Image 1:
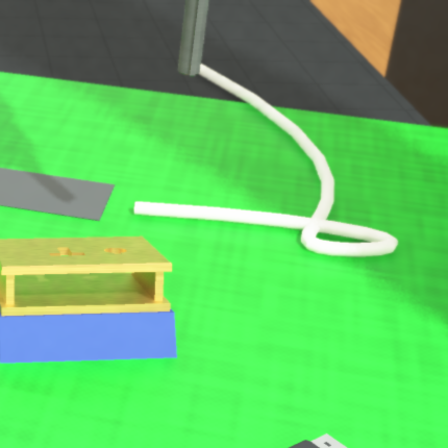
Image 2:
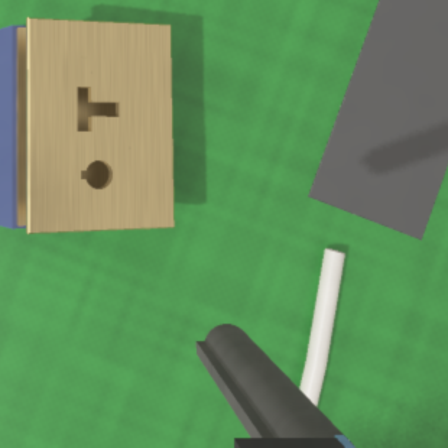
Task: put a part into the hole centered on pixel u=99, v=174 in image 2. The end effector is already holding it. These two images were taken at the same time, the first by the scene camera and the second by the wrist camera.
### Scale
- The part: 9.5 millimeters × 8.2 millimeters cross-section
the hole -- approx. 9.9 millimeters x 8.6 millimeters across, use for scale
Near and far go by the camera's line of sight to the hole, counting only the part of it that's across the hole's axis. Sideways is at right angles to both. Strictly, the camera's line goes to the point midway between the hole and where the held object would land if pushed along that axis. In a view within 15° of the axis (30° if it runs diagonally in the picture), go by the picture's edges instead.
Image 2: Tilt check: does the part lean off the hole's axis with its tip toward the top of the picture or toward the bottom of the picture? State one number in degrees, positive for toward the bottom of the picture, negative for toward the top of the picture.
-6
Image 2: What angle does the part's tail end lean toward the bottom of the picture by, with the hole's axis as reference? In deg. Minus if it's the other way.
6
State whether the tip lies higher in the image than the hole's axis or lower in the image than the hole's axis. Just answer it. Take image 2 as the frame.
Lower
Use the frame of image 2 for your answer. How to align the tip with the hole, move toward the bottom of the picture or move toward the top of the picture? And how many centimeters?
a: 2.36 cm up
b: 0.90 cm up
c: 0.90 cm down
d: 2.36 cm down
a
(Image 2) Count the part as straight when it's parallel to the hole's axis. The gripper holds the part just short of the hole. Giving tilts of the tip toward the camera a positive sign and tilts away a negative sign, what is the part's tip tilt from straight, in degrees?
-13°
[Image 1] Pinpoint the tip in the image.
(188, 72)
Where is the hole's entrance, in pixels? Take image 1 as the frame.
(115, 250)
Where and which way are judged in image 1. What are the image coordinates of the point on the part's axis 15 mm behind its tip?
(193, 32)
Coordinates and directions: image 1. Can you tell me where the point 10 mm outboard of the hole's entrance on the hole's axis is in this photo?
(116, 224)
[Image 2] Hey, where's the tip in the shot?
(226, 346)
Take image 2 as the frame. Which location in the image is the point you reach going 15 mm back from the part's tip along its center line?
(257, 384)
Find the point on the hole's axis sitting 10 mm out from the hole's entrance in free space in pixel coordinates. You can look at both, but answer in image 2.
(110, 177)
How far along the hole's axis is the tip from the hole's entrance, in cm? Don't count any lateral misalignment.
6.75 cm
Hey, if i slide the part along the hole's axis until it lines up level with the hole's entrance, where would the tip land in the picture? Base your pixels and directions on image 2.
(99, 262)
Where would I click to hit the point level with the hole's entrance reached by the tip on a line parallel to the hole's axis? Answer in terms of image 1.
(181, 249)
